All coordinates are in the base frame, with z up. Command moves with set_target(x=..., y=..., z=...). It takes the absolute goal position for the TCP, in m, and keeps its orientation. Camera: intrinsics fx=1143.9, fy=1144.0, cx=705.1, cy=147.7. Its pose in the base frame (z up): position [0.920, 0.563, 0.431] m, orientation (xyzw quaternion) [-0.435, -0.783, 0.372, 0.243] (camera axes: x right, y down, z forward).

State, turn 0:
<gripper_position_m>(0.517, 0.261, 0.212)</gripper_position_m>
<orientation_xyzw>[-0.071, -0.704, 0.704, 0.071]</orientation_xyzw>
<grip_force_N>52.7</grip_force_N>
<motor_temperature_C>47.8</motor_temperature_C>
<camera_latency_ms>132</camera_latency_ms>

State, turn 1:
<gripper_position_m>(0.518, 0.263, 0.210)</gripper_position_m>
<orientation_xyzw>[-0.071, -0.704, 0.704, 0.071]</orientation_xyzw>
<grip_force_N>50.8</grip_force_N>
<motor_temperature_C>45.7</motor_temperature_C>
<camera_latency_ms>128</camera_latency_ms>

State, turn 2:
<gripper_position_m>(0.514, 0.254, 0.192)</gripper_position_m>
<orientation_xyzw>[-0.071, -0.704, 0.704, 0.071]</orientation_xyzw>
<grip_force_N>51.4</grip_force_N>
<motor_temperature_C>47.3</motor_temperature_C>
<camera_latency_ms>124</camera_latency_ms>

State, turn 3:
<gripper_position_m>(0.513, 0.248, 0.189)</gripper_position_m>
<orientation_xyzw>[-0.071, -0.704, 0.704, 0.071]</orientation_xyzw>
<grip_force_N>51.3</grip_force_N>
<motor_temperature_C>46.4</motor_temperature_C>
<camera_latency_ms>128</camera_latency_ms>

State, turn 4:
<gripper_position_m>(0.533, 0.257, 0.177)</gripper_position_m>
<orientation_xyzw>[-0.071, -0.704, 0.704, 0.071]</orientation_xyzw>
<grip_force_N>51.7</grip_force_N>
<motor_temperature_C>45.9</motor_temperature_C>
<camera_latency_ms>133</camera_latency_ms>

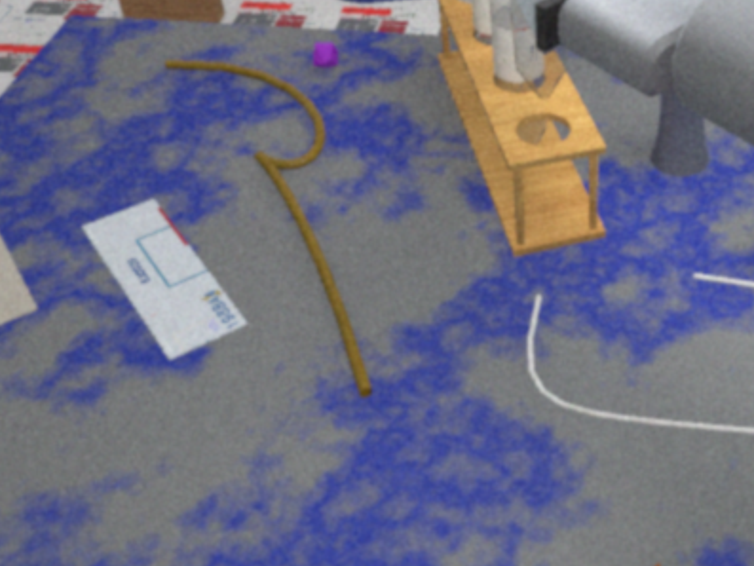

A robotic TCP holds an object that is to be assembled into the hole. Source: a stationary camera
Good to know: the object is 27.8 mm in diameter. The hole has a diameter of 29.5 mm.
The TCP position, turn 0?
(0.517, 0.261, 0.212)
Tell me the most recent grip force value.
51.7 N
